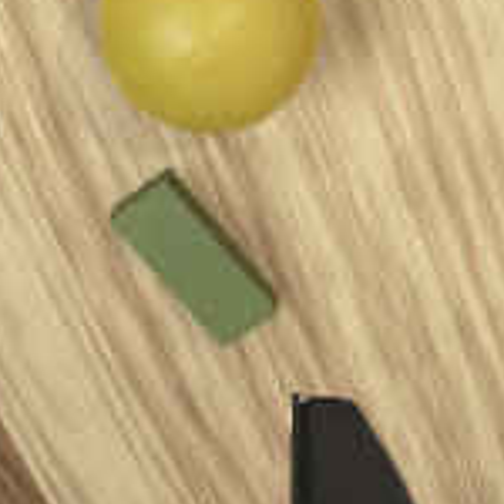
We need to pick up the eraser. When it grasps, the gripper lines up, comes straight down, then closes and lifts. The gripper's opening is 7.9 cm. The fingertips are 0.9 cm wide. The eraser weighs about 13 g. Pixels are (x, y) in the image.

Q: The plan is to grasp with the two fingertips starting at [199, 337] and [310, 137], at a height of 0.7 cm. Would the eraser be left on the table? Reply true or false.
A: false
